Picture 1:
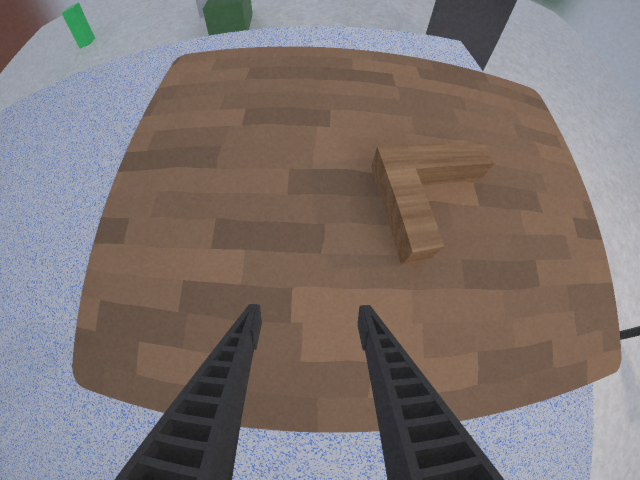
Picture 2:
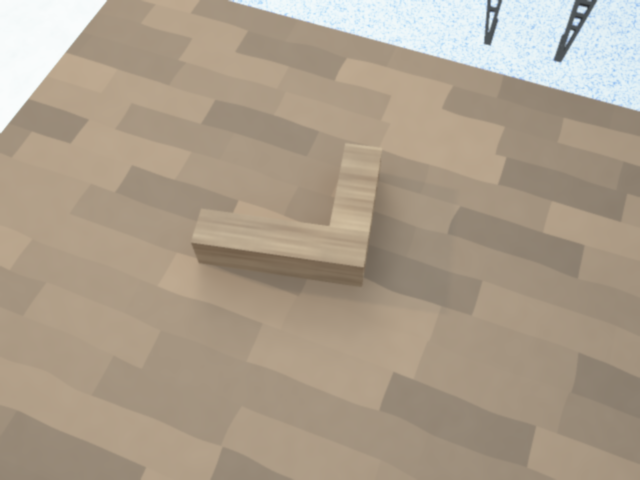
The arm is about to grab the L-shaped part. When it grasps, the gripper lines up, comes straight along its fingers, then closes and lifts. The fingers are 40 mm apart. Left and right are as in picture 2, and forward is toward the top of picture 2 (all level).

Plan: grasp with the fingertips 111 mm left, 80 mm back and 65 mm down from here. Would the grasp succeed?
Yes.
